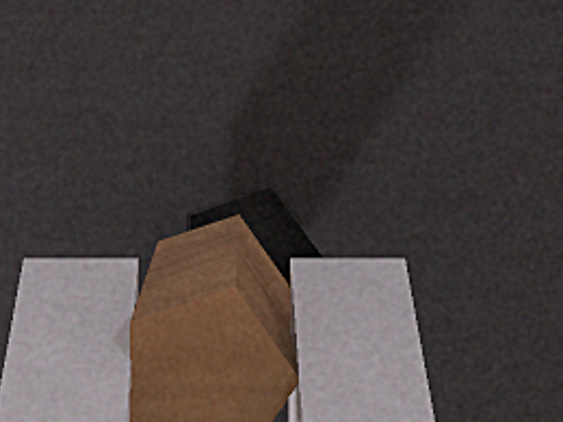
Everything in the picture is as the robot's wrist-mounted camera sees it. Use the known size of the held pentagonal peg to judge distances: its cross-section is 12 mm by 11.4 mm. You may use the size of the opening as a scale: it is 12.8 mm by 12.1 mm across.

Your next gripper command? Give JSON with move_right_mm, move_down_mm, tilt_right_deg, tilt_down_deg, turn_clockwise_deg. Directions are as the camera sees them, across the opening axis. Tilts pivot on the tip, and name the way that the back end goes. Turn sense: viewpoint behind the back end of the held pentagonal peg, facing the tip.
{"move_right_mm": 3.0, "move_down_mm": -0.9, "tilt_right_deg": 1, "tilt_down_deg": 0, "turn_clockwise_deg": -1}
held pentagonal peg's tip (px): [216, 285]
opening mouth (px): [250, 259]
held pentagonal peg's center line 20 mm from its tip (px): [212, 327]
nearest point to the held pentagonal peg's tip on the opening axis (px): [251, 274]
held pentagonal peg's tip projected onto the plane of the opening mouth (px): [217, 269]
